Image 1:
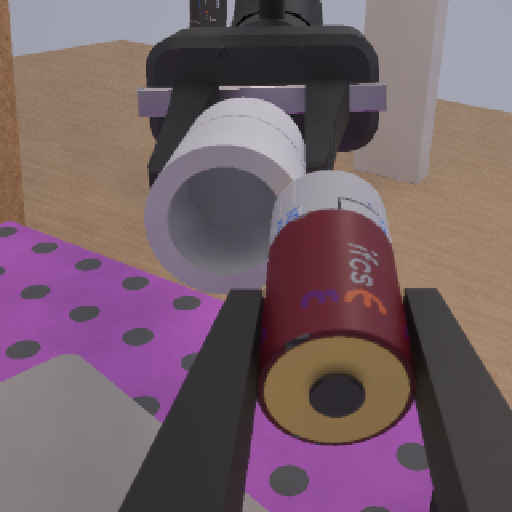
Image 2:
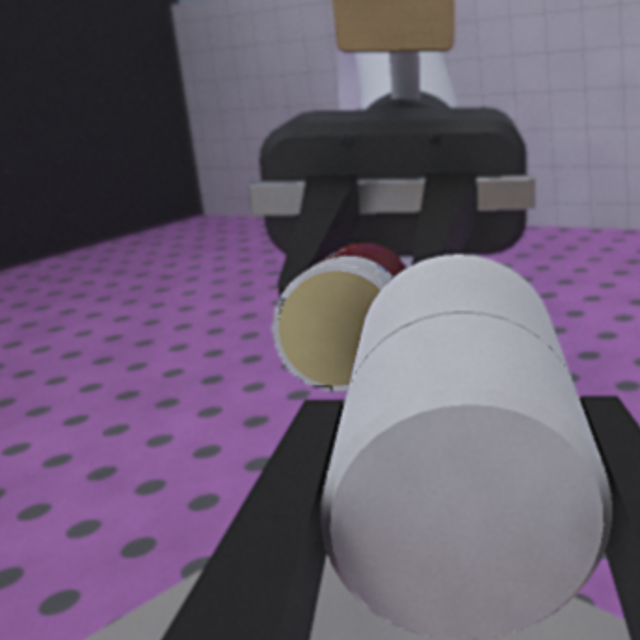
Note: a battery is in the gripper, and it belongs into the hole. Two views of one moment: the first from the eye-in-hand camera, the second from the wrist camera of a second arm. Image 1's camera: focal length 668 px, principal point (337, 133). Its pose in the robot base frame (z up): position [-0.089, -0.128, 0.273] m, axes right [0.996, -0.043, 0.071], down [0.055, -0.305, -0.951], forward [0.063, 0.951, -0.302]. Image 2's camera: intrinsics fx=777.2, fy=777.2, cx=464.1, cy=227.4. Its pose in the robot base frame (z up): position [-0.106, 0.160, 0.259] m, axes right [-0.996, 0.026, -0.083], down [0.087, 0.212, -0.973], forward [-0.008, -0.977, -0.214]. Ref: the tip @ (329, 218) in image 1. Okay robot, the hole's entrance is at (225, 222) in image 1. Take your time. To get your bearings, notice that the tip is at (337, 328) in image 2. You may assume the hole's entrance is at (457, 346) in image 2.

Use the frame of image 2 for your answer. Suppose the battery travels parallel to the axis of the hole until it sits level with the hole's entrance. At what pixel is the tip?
(334, 338)
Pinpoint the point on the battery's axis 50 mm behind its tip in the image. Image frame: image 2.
(364, 291)
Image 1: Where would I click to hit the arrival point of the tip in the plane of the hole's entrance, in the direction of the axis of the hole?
(328, 210)
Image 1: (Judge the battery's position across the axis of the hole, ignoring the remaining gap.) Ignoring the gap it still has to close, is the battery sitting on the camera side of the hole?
Yes
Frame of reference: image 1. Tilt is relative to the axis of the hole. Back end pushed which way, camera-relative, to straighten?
Toward the camera.
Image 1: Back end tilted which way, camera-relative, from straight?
Away from the camera.
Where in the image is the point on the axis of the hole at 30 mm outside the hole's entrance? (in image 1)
(207, 281)
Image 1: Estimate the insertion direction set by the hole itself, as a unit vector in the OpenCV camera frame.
[-0.05, -0.25, 0.97]
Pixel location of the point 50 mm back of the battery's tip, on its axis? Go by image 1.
(336, 392)
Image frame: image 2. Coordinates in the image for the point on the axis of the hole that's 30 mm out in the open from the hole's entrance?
(454, 293)
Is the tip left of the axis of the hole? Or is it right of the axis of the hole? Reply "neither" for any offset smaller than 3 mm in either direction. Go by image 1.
right
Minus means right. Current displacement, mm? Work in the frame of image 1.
-23.6 mm
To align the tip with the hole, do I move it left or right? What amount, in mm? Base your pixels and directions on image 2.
right, 24.1 mm
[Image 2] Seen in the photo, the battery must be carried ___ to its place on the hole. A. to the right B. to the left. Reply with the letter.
A
